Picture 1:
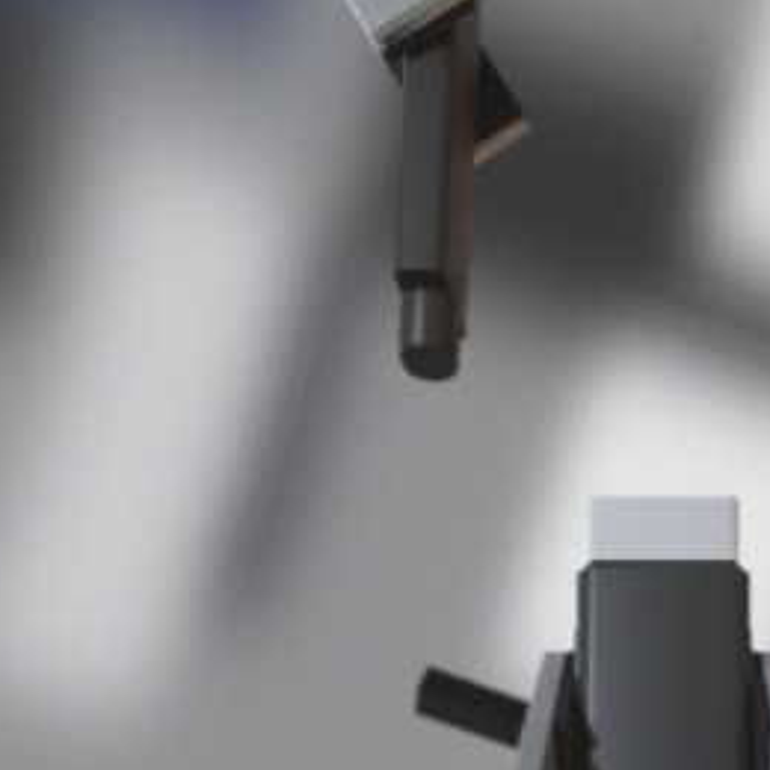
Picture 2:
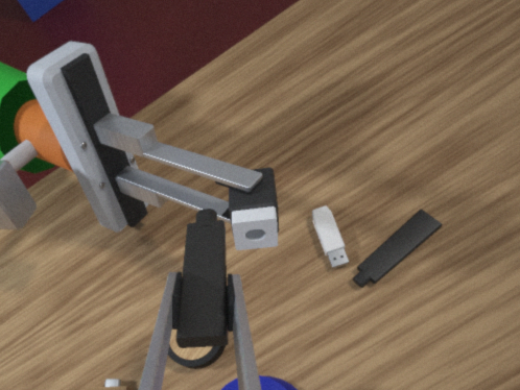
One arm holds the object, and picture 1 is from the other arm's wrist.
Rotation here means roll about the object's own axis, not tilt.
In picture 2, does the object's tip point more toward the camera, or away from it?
away
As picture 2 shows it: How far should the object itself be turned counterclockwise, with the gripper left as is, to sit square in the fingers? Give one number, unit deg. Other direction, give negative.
-10
